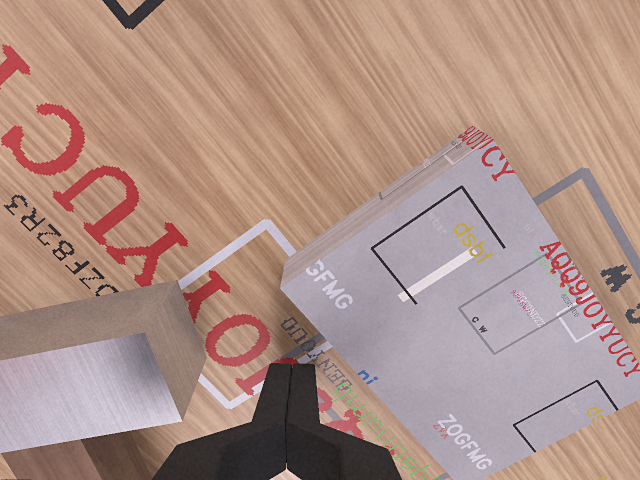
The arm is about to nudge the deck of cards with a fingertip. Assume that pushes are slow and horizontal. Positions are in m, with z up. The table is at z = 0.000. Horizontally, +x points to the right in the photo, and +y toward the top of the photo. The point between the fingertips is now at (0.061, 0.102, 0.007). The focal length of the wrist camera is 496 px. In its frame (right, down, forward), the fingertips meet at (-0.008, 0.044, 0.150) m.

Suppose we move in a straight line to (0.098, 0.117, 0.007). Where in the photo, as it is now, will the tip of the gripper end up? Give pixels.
(421, 343)

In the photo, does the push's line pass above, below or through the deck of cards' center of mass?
Through it

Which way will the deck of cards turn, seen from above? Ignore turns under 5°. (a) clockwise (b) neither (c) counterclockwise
b
